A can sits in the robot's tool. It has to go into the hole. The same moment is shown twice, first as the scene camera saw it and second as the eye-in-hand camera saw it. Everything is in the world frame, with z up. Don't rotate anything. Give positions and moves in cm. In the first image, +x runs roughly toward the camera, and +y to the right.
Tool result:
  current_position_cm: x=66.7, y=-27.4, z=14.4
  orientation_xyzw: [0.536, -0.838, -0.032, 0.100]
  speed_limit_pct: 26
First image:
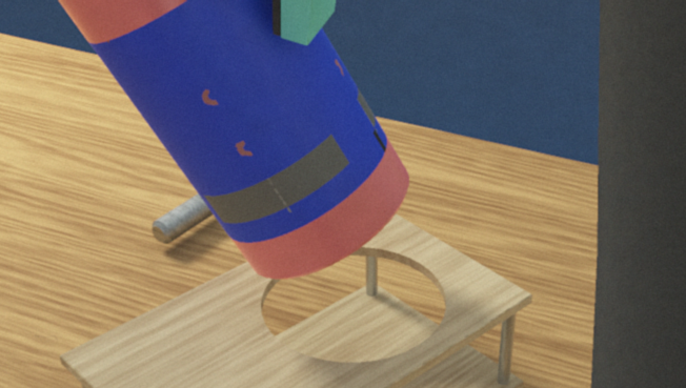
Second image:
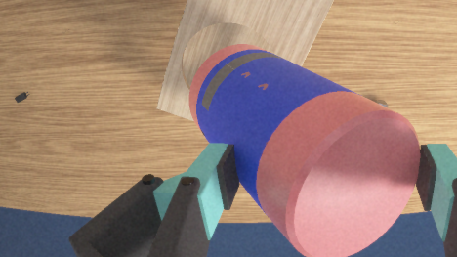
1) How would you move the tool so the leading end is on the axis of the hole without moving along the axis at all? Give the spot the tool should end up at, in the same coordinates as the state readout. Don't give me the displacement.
x=67.4, y=-26.7, z=14.4
